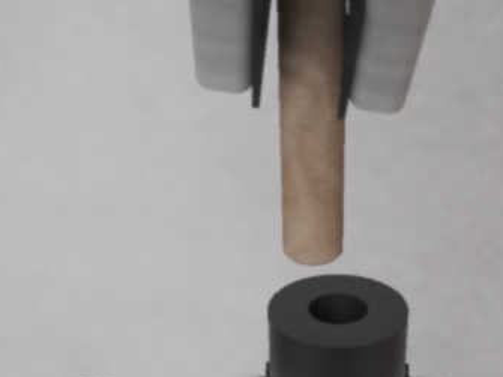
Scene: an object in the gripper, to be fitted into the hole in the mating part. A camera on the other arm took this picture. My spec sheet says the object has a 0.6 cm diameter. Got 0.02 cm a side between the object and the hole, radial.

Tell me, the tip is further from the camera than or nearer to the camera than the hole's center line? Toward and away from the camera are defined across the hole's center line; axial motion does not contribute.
Nearer
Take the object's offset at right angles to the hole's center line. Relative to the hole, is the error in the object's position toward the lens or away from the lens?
Toward the lens
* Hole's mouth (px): (338, 308)
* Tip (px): (313, 253)
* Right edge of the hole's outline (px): (368, 308)
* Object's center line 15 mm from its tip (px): (312, 102)
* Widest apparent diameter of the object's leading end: 51 px
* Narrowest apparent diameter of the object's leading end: 24 px
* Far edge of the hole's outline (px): (337, 293)
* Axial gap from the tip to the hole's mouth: 7.3 mm
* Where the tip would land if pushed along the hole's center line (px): (313, 316)
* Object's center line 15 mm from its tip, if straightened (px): (312, 103)
